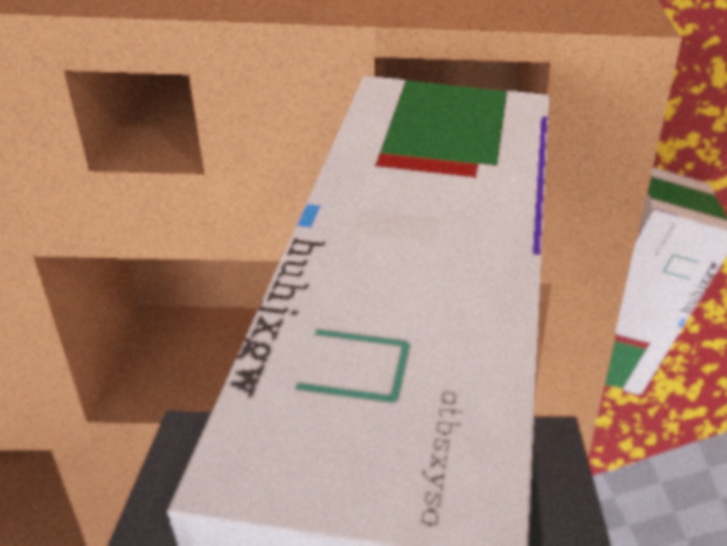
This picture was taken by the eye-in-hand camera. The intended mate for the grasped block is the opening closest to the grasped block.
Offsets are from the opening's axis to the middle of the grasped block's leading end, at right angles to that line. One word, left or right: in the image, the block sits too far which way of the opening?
left
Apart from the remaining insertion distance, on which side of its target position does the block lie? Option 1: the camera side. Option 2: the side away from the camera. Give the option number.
1
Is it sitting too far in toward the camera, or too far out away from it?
Too far in toward the camera
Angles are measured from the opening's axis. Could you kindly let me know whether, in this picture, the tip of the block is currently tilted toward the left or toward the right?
The tip is tilted toward the right.
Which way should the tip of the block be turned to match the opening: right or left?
Left
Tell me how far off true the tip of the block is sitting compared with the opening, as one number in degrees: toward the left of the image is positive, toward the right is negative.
-8°
